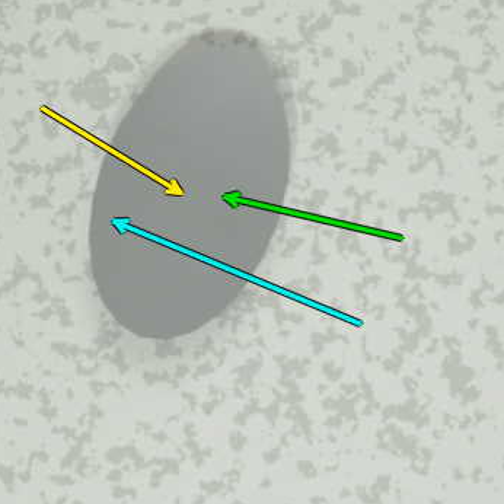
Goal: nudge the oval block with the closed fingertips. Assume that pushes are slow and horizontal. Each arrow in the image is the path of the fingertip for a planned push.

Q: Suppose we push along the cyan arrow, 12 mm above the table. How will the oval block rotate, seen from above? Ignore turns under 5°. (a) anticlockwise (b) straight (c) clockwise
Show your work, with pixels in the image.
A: The push goes from (359, 323) to (114, 221).
In the image, it goes mostly left.
The center of mass is at (191, 195).
The push's line passes below the center of mass.
Pushing left, below the center of mass, turns it clockwise.
Answer: c
